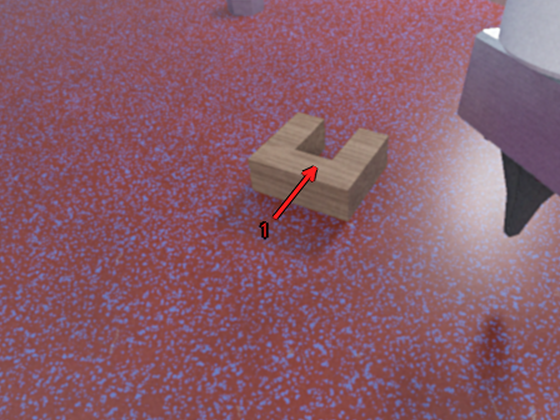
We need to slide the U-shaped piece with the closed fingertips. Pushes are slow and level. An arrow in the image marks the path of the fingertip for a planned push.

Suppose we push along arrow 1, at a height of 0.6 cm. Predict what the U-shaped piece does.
It slides, and turns clockwise by about 15° (seen from above).
